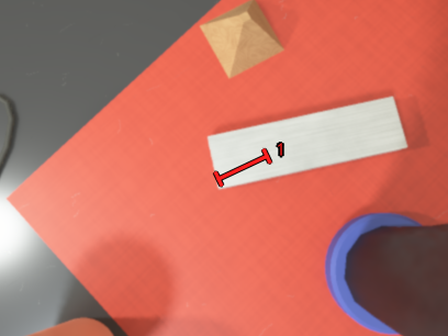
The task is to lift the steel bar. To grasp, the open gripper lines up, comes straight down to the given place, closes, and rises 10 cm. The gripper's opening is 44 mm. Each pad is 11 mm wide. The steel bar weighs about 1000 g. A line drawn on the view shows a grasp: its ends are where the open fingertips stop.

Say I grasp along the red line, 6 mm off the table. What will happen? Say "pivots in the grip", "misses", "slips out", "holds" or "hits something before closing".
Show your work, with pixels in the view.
Open fingertips: (218, 178) and (266, 156)
Way in: a finger hits the steel bar at (266, 148).
Answer: hits something before closing
